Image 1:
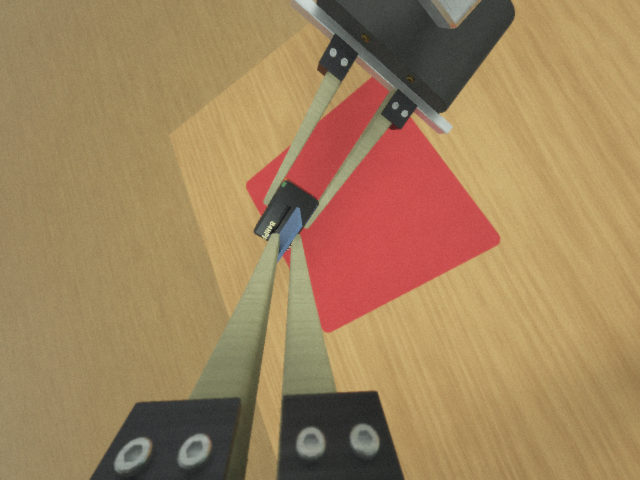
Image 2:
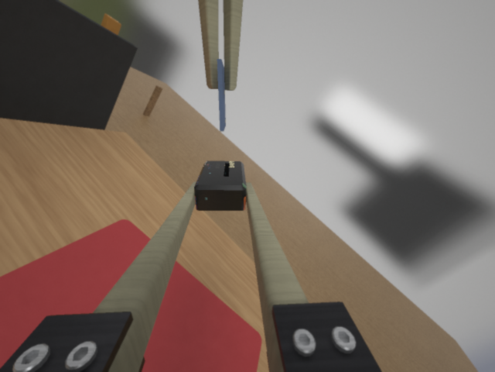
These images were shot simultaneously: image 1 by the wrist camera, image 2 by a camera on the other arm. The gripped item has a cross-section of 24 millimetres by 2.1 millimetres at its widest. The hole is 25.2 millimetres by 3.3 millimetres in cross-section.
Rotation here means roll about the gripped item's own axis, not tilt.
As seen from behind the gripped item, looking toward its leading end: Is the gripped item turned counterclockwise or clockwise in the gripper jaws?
Clockwise
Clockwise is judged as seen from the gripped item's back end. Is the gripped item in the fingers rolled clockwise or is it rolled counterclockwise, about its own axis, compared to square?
Clockwise
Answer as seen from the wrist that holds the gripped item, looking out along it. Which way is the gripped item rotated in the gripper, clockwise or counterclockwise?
Clockwise
